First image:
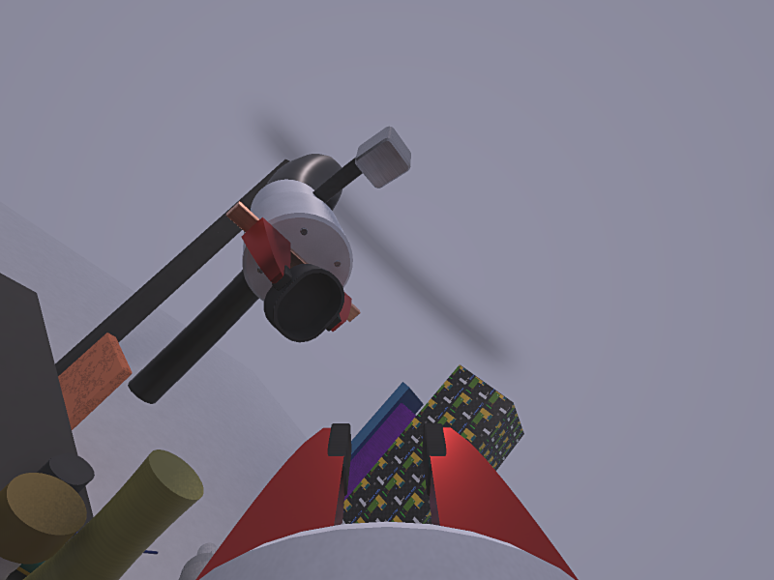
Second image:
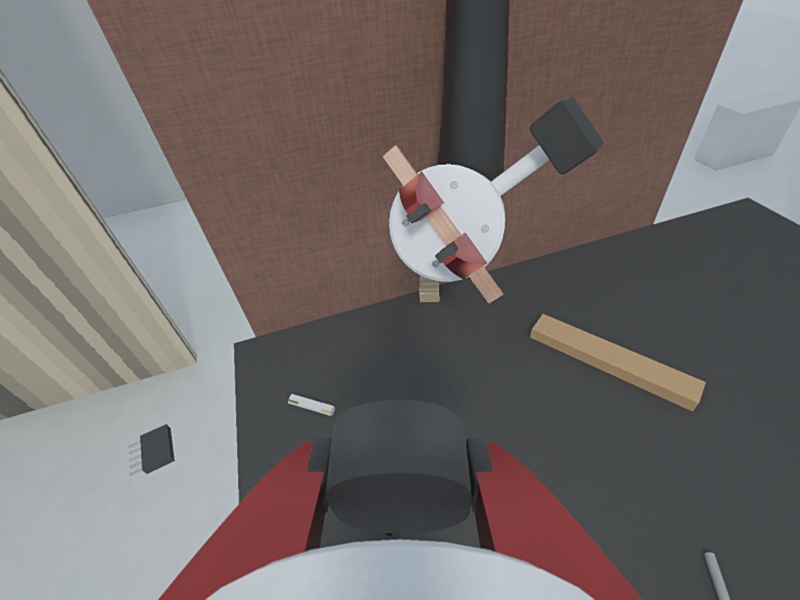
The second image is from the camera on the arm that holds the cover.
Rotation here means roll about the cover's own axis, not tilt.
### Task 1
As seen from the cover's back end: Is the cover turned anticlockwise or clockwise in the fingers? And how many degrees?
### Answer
5° anticlockwise
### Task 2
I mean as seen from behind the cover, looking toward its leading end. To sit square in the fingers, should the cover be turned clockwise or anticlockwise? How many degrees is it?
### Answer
5° clockwise
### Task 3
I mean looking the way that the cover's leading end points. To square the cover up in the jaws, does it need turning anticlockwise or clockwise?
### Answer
Clockwise
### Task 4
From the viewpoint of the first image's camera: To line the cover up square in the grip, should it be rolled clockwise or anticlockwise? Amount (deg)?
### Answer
5° anticlockwise
